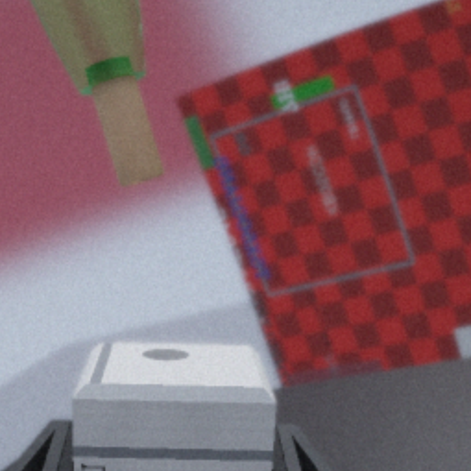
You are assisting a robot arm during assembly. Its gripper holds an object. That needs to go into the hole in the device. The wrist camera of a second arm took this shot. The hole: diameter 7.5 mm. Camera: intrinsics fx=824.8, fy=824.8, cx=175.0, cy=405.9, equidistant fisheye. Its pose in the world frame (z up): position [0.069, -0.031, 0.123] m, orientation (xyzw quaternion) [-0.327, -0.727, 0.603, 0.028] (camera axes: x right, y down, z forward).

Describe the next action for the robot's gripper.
Swing the object's rear end 18 degrees to the right and 7 degrees nearer to the camera, pivoting on its tip. Move the object 3.9 mm to the right and 8.9 mm further from the camera. Then push it straight in.
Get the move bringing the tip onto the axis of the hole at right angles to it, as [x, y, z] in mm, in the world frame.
[-7.8, -5.7, -1.2]
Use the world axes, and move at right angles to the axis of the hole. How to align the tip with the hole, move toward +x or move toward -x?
-x
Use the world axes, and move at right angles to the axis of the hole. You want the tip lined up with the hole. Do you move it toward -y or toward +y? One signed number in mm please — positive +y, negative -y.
-5.7
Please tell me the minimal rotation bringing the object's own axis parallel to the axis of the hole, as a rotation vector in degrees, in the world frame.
[-15, -12, -2]
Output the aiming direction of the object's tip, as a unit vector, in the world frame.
[0.10, 0.04, -0.99]
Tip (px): (142, 180)
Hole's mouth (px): (165, 354)
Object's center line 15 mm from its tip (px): (112, 82)
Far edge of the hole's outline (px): (165, 348)
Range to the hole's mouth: 13.1 cm
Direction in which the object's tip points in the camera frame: [0.29, 0.94, 0.19]
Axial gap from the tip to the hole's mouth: 27.9 mm
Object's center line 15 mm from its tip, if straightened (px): (144, 75)
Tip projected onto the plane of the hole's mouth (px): (140, 369)
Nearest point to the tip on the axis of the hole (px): (169, 178)
